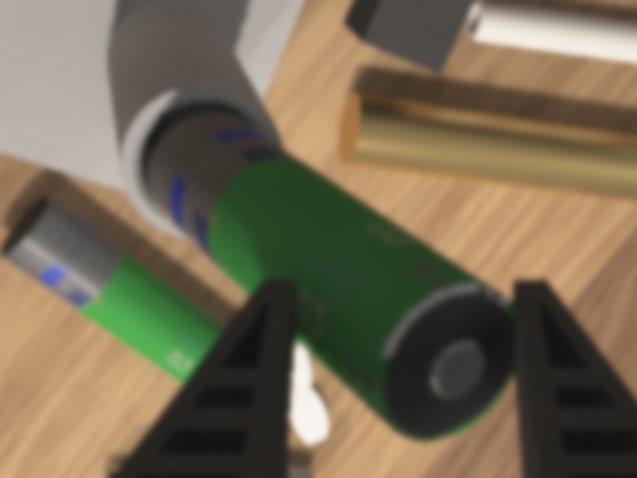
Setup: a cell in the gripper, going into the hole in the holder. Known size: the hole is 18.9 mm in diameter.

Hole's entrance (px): (204, 164)
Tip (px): (206, 170)
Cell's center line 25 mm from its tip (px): (281, 230)
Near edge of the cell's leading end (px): (189, 115)
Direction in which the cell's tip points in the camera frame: [-0.53, -0.34, 0.78]
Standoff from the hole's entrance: 2.5 mm
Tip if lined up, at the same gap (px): (206, 169)
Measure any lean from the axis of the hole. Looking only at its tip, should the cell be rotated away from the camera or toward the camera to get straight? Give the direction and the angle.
Away from the camera, 5.5°
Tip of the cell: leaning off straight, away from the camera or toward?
Toward
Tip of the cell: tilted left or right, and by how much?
Left by 15.7°
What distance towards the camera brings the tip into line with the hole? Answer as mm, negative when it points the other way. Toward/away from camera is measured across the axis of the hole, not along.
0.2
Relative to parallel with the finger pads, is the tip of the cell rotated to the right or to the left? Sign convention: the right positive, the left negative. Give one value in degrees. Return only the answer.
-31.9
